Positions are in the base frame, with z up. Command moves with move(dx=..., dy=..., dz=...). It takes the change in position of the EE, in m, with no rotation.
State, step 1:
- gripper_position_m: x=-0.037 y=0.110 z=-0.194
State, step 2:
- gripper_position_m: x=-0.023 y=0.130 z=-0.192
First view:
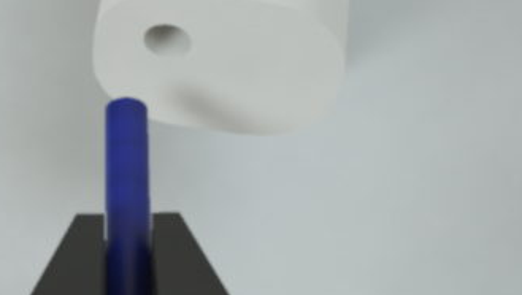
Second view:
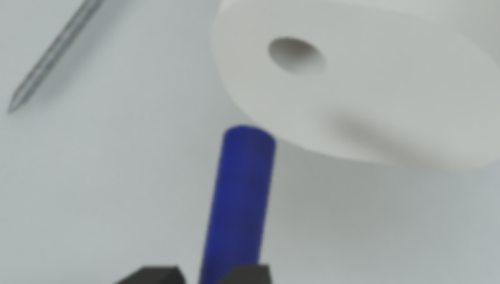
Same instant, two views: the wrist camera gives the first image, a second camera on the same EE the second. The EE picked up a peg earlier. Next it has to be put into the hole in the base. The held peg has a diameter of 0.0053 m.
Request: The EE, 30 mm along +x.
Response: move(dx=0.030, dy=0.000, dz=0.000)
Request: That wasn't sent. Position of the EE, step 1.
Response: x=-0.037 y=0.110 z=-0.194
